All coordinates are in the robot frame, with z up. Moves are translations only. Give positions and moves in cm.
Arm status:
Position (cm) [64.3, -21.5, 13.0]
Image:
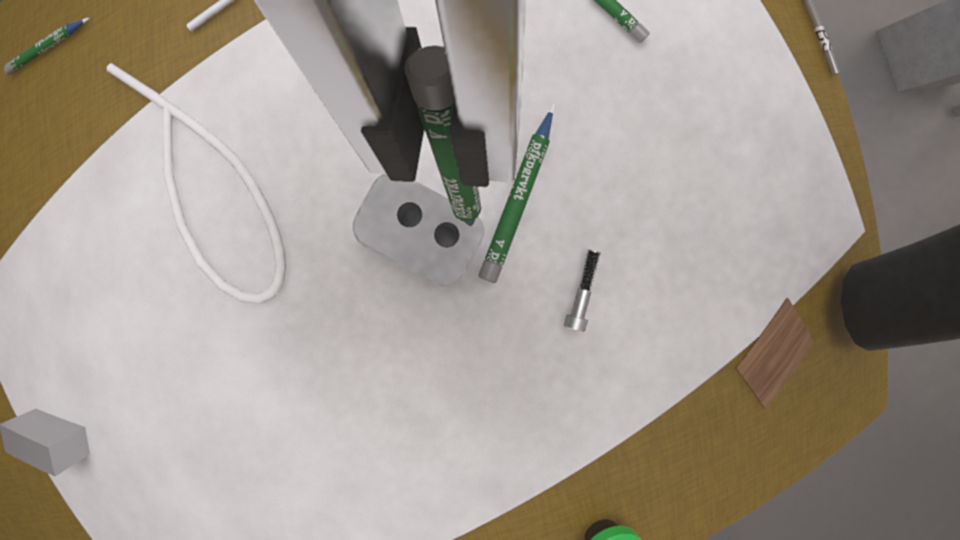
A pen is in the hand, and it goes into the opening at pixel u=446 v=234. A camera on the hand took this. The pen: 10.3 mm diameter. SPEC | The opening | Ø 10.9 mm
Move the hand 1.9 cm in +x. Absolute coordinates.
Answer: [66.2, -21.5, 13.0]
